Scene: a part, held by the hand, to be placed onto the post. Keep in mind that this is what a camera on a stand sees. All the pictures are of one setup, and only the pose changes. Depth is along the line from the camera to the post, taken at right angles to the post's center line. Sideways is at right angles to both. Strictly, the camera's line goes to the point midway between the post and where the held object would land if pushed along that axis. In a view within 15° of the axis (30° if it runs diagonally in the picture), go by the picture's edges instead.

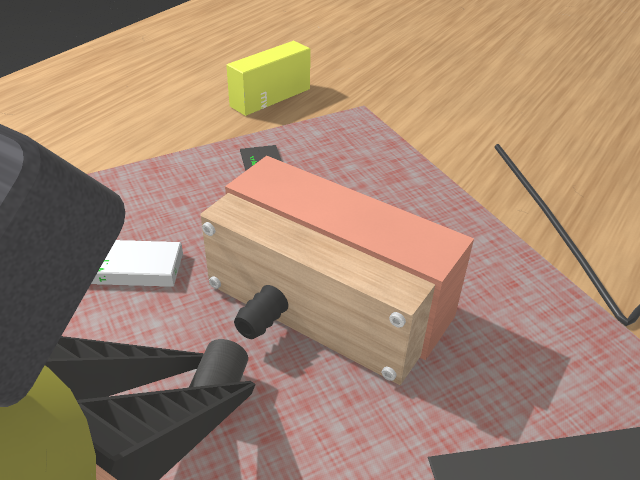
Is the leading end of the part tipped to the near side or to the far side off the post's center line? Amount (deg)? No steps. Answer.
Far side, 12°

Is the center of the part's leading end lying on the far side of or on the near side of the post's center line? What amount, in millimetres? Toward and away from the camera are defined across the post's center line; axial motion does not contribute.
Far side, 5.2 mm

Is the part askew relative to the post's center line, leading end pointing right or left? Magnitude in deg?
Left, 18°
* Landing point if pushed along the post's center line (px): (244, 336)
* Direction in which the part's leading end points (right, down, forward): [0.21, -0.62, 0.75]

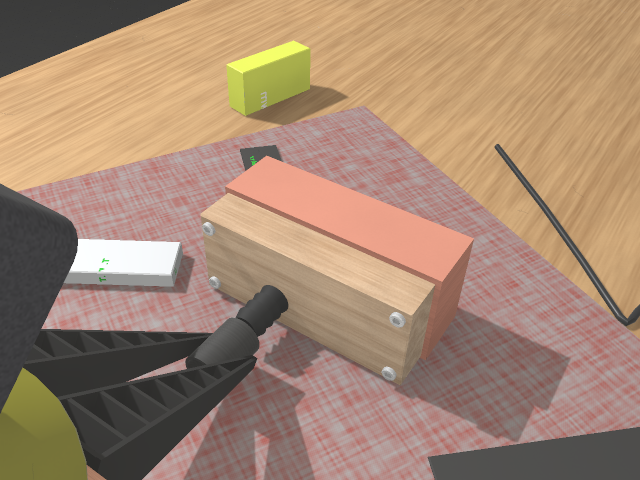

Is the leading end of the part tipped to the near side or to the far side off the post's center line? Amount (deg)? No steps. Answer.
0°

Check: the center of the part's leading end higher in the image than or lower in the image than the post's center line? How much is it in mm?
Lower, 1.3 mm

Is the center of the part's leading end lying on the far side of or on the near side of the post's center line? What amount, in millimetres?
Near side, 2.3 mm

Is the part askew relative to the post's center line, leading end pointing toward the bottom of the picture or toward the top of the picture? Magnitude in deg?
0°
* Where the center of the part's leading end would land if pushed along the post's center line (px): (248, 328)
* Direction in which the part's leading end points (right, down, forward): [0.55, -0.53, 0.64]

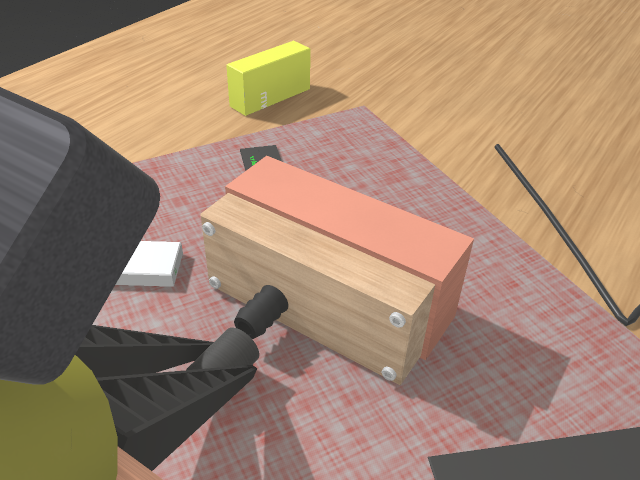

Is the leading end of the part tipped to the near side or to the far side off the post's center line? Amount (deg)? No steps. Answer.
0°

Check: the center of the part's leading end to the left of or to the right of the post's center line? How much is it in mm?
Right, 4.1 mm

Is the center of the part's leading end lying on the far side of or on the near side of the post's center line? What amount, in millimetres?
Far side, 1.3 mm

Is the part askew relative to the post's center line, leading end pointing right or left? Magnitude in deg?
0°
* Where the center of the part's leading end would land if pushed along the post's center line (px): (250, 336)
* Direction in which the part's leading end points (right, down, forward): [0.55, -0.54, 0.64]

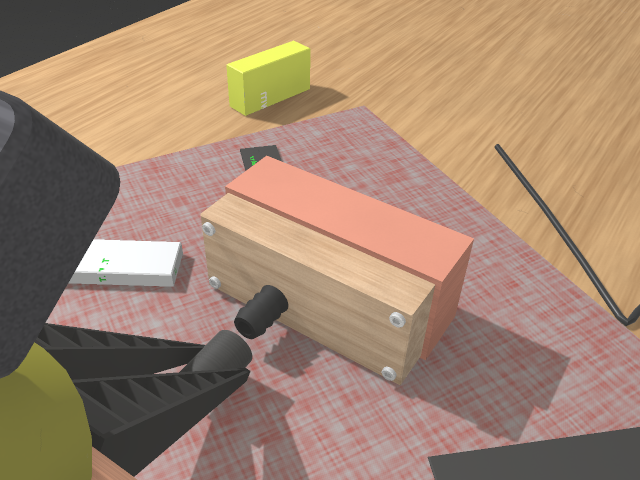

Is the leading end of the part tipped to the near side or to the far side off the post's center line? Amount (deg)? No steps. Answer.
Far side, 1°

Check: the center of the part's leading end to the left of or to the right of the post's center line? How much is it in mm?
Right, 2.6 mm

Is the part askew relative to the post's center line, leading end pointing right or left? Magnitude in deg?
Left, 1°
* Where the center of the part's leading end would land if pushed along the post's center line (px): (249, 331)
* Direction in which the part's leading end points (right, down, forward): [0.52, -0.54, 0.66]
